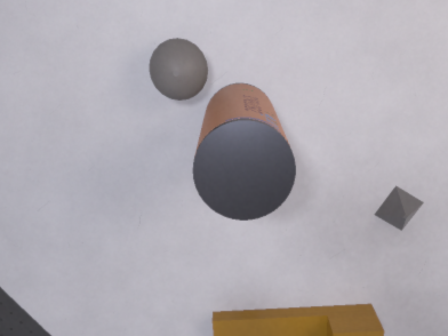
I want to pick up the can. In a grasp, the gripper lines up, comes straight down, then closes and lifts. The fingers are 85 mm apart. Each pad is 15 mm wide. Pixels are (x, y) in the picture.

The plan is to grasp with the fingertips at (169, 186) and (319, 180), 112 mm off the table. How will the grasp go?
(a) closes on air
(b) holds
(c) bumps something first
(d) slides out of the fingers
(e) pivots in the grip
b
